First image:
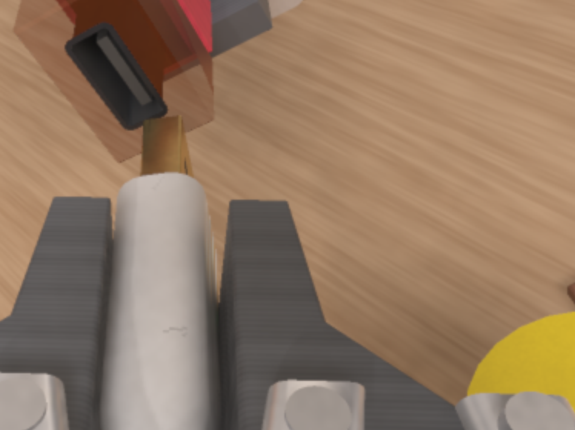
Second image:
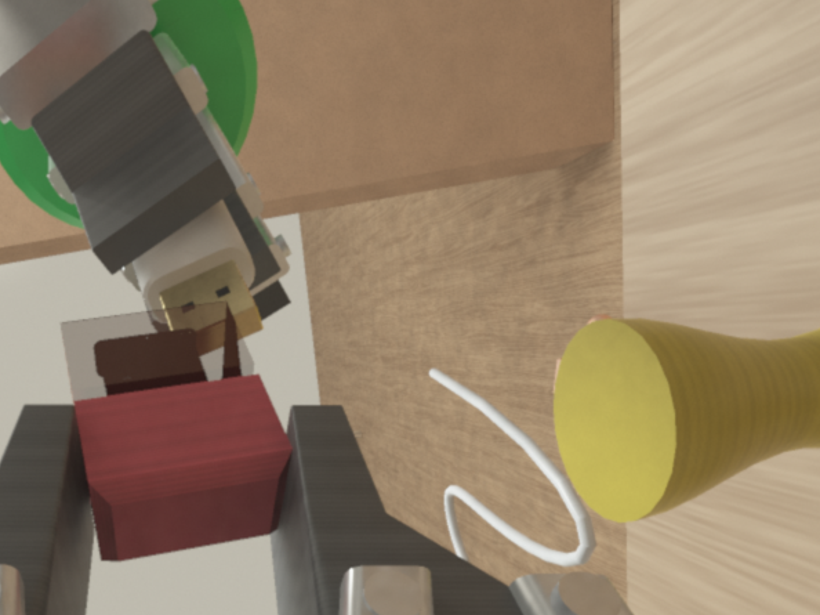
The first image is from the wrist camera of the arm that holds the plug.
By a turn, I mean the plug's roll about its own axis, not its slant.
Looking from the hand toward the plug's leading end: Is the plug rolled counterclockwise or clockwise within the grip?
Counterclockwise
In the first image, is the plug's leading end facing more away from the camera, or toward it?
Away
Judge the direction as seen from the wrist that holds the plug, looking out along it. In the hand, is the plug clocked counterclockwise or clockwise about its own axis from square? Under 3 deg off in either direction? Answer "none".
Counterclockwise
